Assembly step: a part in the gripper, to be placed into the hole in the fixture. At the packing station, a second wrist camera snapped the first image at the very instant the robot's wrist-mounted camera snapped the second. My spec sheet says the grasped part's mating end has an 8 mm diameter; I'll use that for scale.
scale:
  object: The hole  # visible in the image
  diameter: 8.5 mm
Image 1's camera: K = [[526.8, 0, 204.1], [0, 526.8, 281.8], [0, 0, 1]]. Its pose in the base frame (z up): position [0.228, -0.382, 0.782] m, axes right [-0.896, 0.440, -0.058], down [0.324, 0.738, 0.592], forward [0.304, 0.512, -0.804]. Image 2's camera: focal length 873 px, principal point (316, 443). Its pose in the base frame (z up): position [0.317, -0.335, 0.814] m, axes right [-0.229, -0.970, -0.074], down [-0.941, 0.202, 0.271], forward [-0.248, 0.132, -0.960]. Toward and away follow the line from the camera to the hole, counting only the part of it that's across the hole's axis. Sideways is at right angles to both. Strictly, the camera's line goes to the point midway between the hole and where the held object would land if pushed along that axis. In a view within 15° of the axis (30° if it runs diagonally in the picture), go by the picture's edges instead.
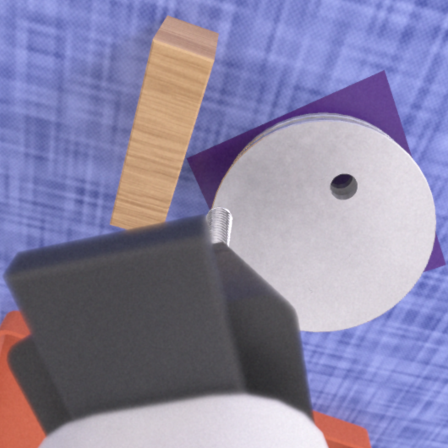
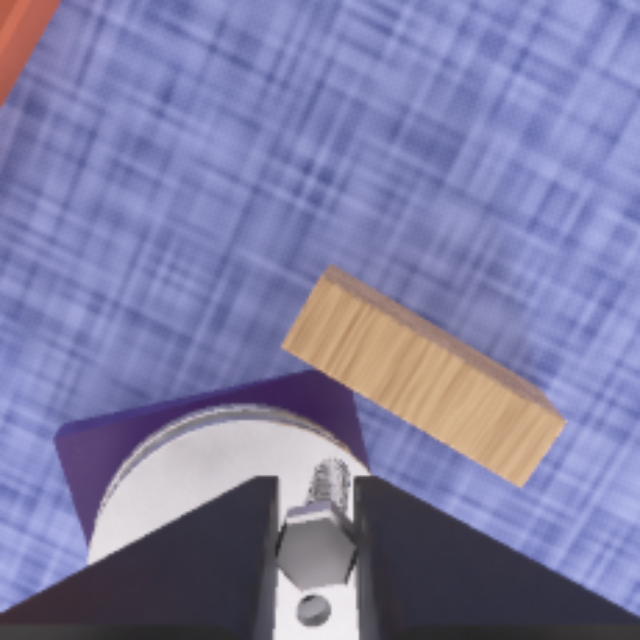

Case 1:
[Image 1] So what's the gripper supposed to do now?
Swing the part's tail end 3° left and 14° up in the image, pivoting on its tip. Move the part 37 mm right and 7 mm up in the image. Then guide it straight in.
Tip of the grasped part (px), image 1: (219, 217)
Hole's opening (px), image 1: (343, 186)
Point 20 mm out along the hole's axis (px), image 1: (348, 202)
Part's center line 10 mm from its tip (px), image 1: (216, 235)
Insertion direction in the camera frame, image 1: [0.17, -0.39, 0.91]
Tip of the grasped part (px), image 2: (332, 475)
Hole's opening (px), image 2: (313, 611)
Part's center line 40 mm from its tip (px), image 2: (318, 538)
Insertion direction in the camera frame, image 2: [-0.17, -0.21, 0.96]
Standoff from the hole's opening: 19 mm
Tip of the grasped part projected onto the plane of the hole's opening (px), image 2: (317, 455)
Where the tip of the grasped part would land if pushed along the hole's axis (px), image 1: (227, 202)

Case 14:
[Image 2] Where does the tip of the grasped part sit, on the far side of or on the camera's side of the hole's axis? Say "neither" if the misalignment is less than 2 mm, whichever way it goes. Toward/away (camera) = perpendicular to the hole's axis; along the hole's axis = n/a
Camera's side

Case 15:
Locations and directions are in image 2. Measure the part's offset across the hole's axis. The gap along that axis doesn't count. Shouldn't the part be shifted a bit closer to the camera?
No
